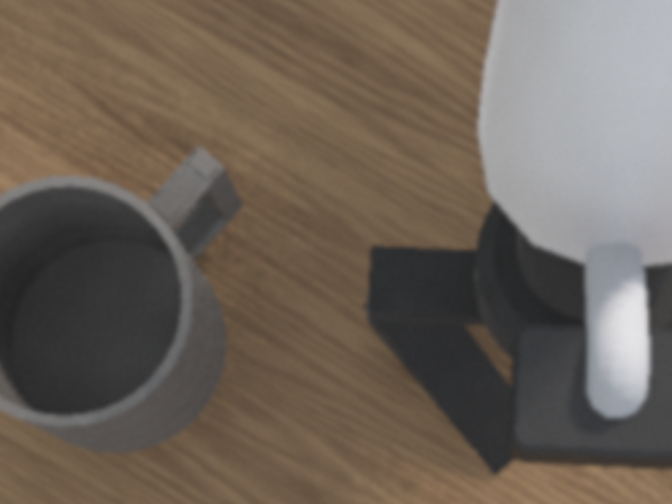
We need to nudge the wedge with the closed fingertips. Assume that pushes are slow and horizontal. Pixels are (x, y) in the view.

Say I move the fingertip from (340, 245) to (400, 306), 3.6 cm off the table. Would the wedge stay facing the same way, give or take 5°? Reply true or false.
true
